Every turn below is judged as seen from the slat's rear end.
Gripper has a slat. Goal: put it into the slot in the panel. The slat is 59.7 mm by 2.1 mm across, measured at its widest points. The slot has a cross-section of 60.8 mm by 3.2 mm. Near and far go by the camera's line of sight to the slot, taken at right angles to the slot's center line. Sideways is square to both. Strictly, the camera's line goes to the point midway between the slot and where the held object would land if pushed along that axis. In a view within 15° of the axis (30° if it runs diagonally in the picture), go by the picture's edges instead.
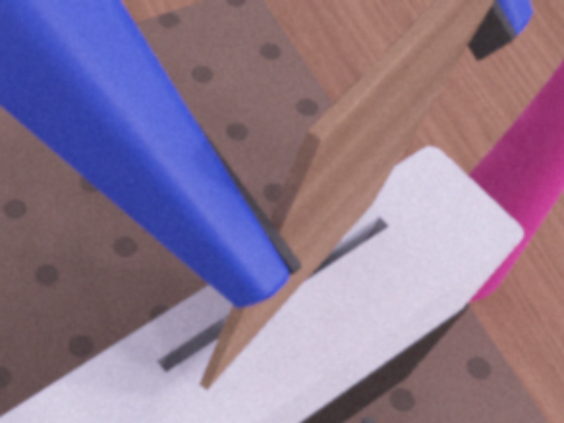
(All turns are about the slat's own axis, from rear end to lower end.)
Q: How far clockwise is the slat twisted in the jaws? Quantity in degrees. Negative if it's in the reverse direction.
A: -1
